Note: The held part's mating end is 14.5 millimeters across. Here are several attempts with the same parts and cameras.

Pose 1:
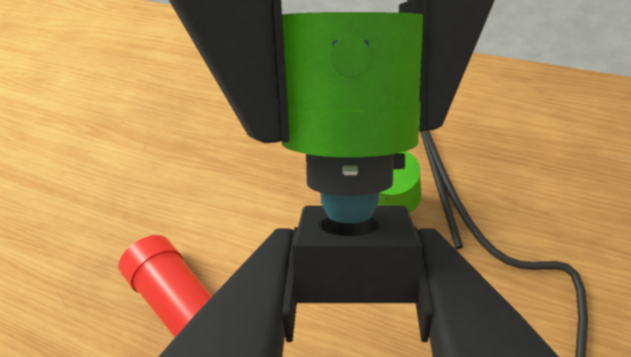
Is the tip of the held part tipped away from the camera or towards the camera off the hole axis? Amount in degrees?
0°
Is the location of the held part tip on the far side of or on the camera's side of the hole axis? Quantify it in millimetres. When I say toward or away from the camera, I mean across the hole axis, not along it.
0.0 mm
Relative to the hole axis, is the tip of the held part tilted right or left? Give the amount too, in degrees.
0°
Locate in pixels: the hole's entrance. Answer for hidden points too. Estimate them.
[349, 224]
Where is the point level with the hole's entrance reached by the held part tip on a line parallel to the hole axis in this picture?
[349, 224]
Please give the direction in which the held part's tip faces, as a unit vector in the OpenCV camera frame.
[0.00, 0.94, 0.33]

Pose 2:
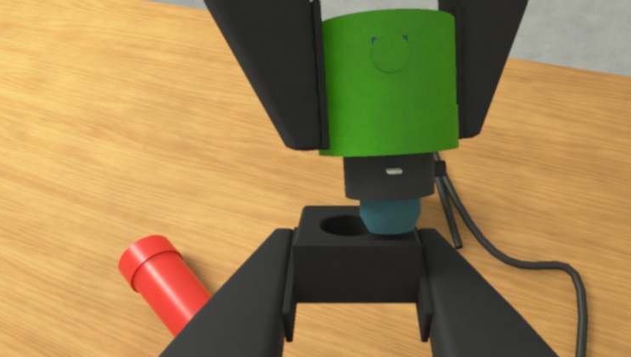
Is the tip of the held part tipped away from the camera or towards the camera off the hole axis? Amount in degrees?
9° towards
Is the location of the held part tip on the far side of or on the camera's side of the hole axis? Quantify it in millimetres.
5.4 mm to the camera's side
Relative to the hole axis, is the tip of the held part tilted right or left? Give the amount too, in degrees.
4° right
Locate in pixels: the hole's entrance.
[349, 224]
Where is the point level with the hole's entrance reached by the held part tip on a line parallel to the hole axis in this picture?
[391, 233]
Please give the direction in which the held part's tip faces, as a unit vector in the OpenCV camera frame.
[0.06, 0.98, 0.16]

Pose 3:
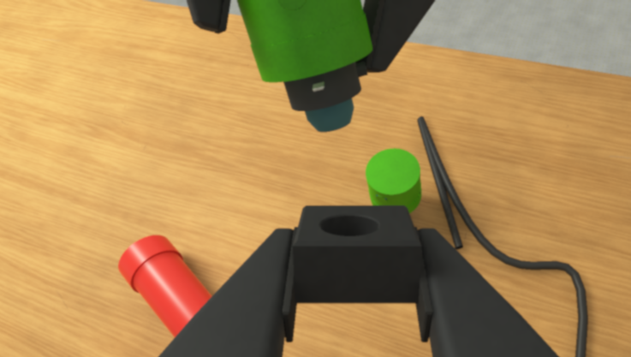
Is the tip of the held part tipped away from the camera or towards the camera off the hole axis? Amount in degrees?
9° away
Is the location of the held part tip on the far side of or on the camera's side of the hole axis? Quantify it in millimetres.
30.6 mm to the far side
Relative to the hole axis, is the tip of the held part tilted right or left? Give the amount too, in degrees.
14° right
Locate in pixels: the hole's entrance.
[349, 224]
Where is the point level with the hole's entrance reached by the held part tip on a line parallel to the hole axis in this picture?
[334, 189]
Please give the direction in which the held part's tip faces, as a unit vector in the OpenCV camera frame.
[0.24, 0.86, 0.46]

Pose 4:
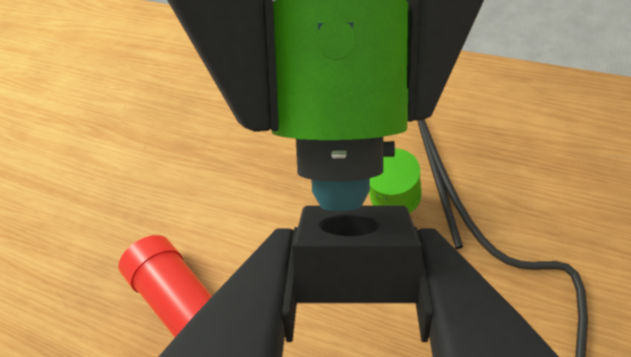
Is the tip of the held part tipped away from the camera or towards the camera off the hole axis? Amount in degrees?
2° towards
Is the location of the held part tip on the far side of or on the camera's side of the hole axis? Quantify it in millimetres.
0.9 mm to the far side
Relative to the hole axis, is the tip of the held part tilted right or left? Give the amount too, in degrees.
1° right
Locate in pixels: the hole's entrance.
[349, 224]
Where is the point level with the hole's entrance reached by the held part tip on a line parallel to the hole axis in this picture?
[341, 223]
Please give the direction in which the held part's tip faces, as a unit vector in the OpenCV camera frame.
[0.02, 0.96, 0.28]

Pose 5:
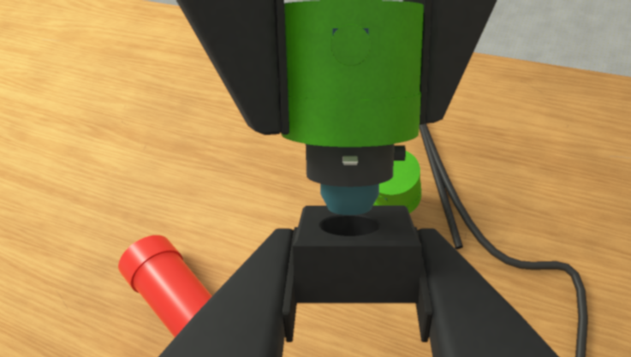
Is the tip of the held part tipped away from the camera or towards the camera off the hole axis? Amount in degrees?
0°
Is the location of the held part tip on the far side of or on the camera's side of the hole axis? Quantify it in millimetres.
0.0 mm
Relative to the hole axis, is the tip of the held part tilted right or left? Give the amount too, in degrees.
0°
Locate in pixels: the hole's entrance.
[349, 224]
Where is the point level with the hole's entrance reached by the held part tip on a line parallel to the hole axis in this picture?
[349, 224]
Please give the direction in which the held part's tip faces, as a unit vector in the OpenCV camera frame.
[0.00, 0.95, 0.32]

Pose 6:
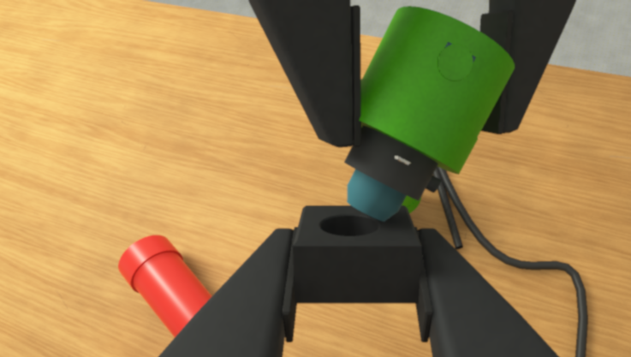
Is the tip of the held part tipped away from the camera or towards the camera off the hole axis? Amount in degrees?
13° towards
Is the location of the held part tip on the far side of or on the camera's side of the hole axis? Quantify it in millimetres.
1.6 mm to the far side
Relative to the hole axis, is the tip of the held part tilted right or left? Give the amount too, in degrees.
27° left
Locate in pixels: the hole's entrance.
[349, 224]
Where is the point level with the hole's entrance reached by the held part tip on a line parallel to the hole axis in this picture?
[365, 222]
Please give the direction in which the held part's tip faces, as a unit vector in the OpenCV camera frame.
[-0.45, 0.88, 0.11]

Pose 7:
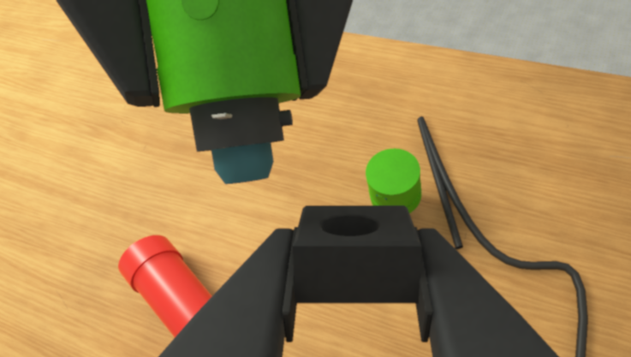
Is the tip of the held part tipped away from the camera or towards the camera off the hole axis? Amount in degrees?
12° towards
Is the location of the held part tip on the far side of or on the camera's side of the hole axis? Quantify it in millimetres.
4.0 mm to the far side
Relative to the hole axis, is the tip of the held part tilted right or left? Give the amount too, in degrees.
6° right
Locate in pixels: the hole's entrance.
[349, 224]
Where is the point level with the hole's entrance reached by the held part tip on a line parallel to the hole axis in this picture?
[249, 222]
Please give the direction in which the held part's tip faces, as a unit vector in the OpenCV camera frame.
[0.13, 0.98, 0.13]

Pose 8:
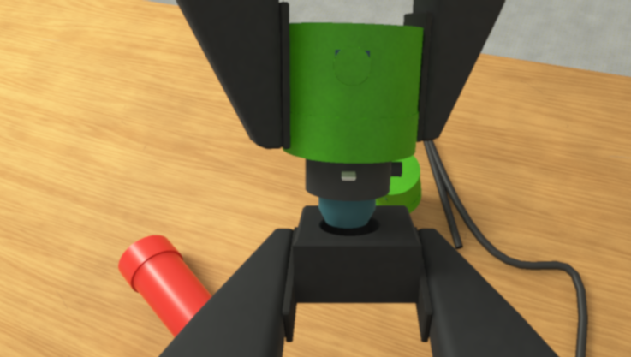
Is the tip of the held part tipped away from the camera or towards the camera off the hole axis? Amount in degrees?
1° towards
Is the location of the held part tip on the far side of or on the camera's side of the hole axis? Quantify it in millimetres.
1.8 mm to the far side
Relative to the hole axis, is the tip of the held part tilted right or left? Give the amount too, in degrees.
2° left
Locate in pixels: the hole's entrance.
[349, 224]
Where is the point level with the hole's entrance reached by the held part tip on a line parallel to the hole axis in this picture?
[346, 221]
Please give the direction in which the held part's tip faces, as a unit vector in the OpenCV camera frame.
[-0.03, 0.95, 0.31]
